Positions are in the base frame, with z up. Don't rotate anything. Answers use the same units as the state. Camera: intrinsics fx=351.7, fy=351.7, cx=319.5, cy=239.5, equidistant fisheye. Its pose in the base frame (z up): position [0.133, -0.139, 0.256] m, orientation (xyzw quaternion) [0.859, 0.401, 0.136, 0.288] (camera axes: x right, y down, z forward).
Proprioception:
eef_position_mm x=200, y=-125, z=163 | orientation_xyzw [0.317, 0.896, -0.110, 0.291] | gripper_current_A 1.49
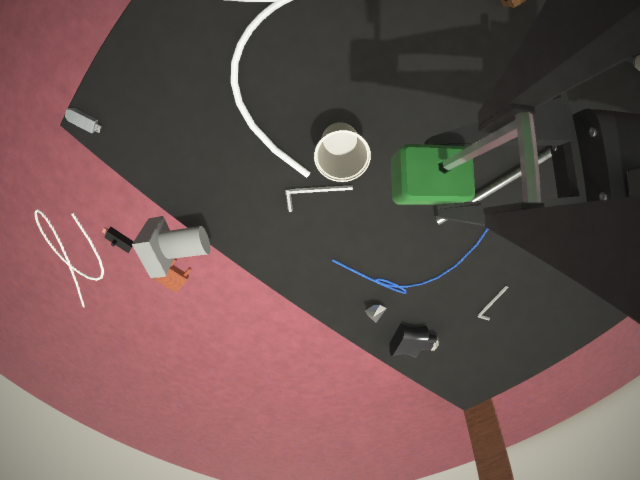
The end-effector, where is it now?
x=200, y=-125, z=163
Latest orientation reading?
[0.317, 0.896, -0.110, 0.291]
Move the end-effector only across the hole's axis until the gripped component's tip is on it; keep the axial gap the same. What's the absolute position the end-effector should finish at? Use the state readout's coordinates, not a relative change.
x=200, y=-125, z=163
